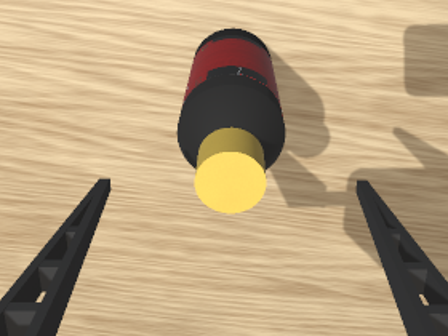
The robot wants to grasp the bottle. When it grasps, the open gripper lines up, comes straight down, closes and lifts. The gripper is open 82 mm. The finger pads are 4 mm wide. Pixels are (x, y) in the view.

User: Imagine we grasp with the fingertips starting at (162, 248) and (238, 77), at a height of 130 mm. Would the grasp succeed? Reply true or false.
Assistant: false
